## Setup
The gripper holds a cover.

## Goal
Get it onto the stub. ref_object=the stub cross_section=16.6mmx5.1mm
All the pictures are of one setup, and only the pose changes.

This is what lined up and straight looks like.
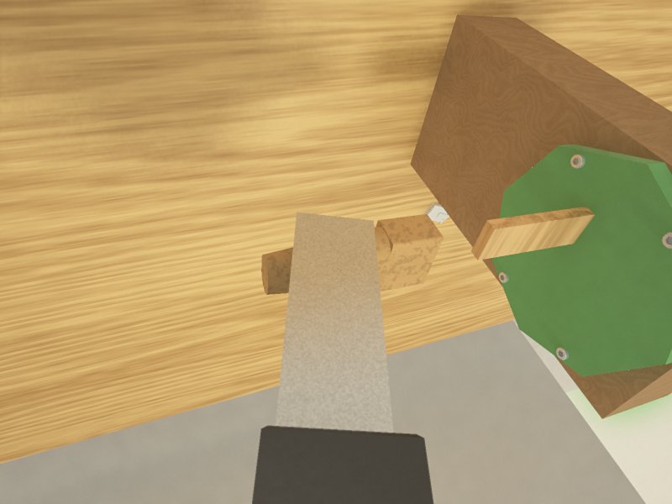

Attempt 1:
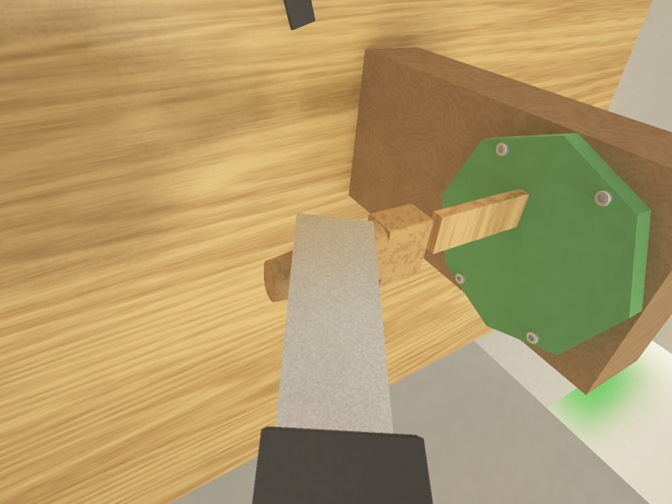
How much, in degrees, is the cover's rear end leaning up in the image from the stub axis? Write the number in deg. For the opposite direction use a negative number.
0
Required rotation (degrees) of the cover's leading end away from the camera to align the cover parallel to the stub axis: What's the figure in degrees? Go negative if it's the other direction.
0
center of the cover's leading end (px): x=415, y=238
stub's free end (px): x=433, y=233

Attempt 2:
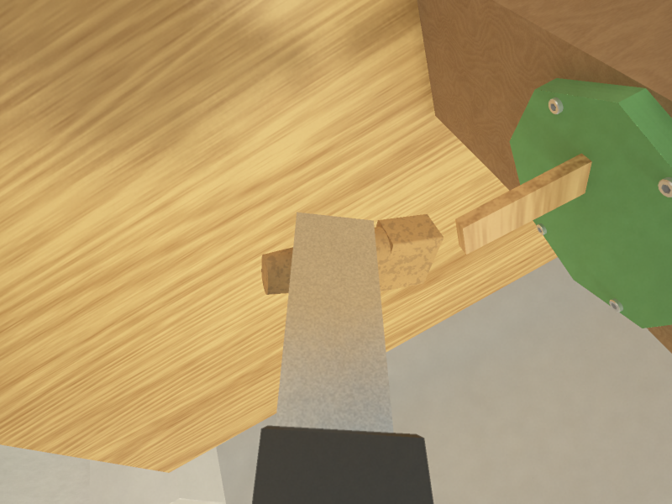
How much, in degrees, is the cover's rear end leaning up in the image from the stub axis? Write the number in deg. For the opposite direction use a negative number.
16
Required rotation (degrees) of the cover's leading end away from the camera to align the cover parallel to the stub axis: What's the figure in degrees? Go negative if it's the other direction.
-23
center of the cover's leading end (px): x=425, y=249
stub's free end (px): x=460, y=237
